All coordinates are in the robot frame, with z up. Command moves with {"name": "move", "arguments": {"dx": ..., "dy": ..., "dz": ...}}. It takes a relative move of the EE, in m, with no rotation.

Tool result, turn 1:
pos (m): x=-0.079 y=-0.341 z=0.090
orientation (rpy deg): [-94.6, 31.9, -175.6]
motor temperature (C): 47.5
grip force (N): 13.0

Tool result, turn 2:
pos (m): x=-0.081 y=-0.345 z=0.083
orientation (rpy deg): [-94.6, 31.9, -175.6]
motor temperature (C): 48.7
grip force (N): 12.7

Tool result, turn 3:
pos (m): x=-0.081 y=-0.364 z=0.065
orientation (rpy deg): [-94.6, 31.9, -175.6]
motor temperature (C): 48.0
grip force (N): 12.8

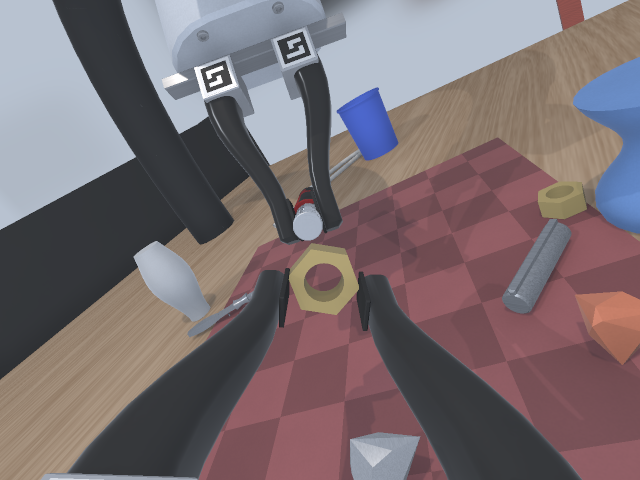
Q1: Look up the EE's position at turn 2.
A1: x=-0.081 y=-0.345 z=0.083
